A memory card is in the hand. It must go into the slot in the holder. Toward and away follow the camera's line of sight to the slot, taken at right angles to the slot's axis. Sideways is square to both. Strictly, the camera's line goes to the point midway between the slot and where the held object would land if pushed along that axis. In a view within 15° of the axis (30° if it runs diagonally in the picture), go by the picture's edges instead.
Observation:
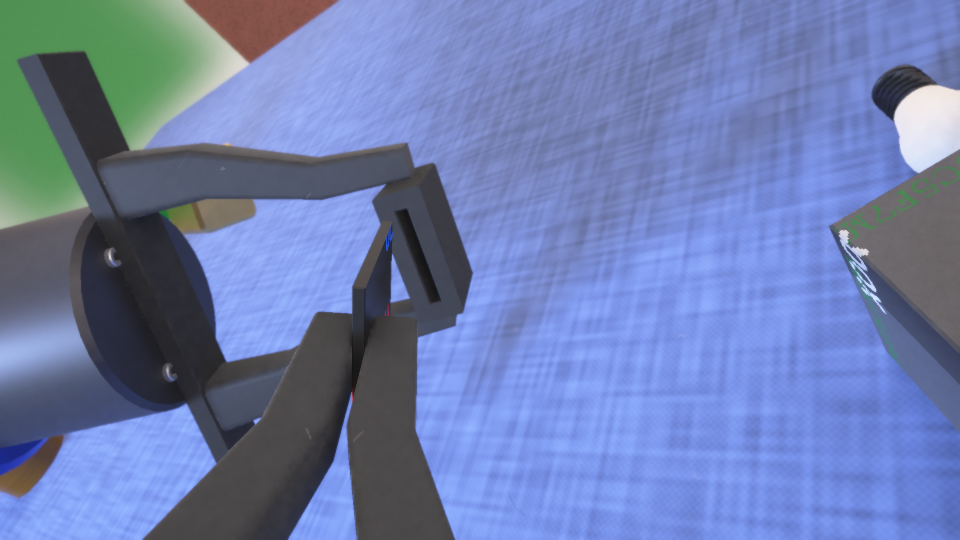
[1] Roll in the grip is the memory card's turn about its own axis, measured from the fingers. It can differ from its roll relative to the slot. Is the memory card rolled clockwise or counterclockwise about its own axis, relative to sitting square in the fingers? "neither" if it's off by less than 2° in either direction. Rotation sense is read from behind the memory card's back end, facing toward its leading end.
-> neither

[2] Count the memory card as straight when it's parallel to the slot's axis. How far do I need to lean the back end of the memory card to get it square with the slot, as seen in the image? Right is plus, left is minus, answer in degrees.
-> -4°

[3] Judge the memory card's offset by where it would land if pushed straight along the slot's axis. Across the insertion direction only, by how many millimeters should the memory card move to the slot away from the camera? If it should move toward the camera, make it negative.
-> +2.4 mm

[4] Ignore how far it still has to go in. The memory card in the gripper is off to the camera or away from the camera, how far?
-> To the camera, 2.4 mm.

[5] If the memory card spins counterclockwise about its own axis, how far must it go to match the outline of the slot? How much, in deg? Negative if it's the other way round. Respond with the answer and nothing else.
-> 22

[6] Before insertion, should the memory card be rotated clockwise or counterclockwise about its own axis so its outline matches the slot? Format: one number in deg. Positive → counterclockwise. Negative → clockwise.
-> 22

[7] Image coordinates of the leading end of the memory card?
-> [386, 275]

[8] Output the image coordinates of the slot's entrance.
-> [419, 258]

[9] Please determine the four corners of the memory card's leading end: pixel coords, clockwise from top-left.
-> [382, 220], [392, 221], [390, 327], [380, 326]

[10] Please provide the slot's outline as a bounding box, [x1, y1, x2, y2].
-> [396, 209, 441, 303]

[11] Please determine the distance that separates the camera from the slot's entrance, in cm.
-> 15.1 cm

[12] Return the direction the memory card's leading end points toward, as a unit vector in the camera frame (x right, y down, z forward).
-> [0.00, -0.39, 0.92]

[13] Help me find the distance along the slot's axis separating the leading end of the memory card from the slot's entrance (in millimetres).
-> 21.3 mm

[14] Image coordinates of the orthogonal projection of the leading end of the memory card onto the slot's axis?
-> [401, 295]

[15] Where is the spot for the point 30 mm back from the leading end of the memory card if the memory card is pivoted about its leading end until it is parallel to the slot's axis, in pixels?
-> [345, 348]

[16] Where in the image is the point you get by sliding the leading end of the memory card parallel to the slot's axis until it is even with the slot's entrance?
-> [406, 240]

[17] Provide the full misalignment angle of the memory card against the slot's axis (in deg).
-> 5°

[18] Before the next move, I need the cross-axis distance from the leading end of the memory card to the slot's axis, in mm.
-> 5.2 mm
